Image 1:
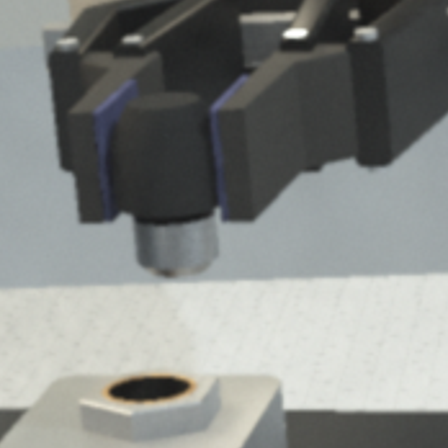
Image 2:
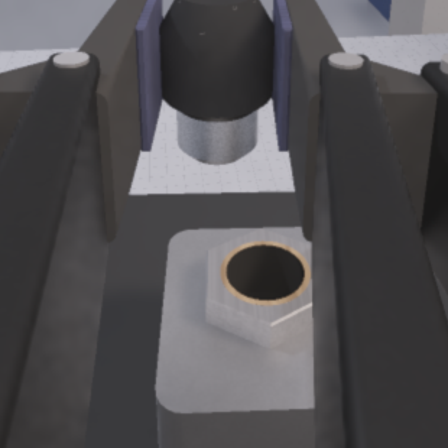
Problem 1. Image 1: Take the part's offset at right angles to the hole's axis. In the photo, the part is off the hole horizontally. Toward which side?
The right side
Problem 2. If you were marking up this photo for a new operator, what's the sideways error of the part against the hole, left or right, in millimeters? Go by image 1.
Right, 8.3 mm
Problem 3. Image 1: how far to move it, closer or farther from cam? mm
farther, 8.8 mm
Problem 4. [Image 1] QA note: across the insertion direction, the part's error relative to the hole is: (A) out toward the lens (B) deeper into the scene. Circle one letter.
A
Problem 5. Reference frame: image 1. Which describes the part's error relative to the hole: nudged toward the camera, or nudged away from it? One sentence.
It's nudged toward the camera.
